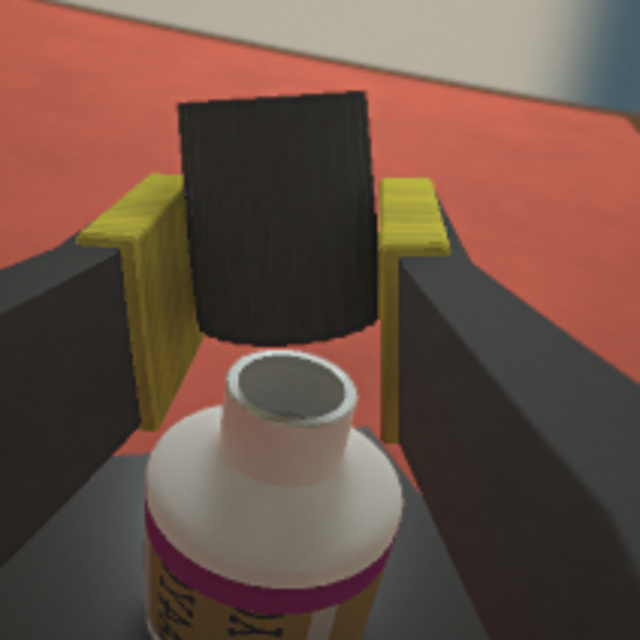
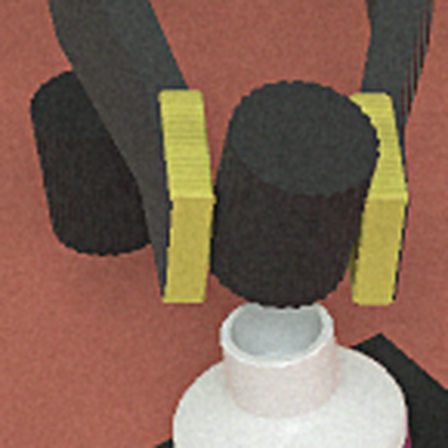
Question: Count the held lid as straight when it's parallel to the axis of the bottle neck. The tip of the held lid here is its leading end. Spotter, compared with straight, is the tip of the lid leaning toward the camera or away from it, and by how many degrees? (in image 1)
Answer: Toward the camera, 14°
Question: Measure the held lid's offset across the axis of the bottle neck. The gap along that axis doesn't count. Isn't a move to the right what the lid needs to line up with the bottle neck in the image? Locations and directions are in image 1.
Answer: Yes
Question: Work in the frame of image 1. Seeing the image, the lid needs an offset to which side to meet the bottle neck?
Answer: The right
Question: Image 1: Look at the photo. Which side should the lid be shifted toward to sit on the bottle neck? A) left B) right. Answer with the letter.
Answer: B
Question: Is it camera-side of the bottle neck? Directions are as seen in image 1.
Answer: Yes.
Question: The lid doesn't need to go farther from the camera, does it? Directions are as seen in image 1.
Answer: Yes, it does.
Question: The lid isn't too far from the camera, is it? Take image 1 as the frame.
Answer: No, it isn't.
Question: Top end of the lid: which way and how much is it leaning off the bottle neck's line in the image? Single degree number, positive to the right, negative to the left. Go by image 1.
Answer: -14°
